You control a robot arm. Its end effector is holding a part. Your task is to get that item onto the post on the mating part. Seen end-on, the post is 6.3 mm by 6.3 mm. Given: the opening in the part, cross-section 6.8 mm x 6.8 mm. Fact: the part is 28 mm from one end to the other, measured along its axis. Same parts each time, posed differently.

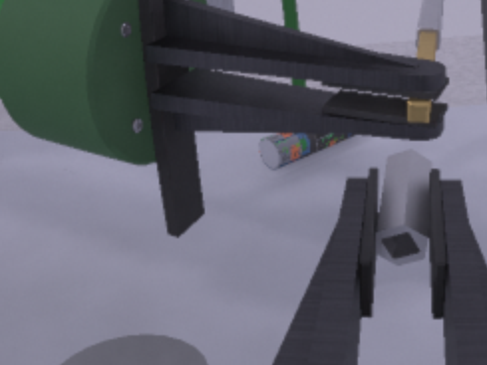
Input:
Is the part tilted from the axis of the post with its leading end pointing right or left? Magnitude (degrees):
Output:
left, 1°
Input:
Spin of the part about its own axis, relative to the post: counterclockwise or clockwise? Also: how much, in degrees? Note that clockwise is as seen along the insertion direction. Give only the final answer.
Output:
counterclockwise, 24°
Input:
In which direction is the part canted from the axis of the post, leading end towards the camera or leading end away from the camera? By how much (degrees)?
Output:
towards, 9°

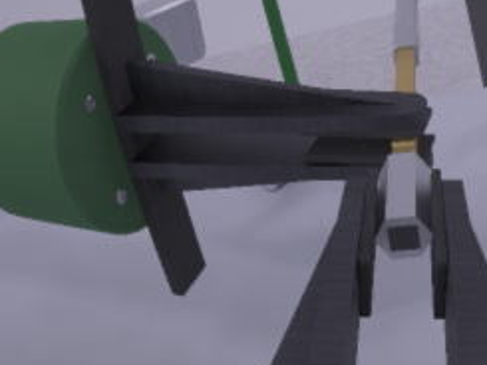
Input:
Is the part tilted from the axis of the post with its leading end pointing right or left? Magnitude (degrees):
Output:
0°
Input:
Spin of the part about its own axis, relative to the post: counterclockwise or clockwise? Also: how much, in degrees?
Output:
counterclockwise, 1°
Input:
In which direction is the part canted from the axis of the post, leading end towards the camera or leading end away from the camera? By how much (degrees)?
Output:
0°

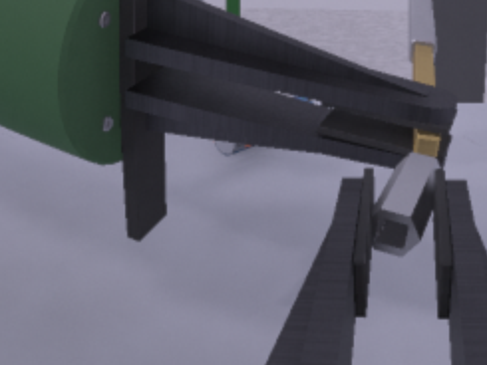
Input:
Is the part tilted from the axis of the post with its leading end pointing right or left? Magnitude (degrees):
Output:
right, 13°
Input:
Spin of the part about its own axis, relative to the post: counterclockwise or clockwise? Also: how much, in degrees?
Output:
clockwise, 1°
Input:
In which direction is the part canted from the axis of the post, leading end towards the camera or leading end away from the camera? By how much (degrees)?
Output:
away, 3°

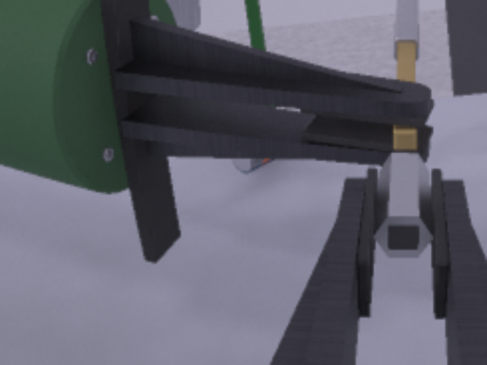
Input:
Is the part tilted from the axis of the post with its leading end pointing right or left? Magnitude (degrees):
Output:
0°
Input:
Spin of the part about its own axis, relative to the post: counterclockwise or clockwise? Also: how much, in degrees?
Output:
0°
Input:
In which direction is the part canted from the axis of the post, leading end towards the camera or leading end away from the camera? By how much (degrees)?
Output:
0°
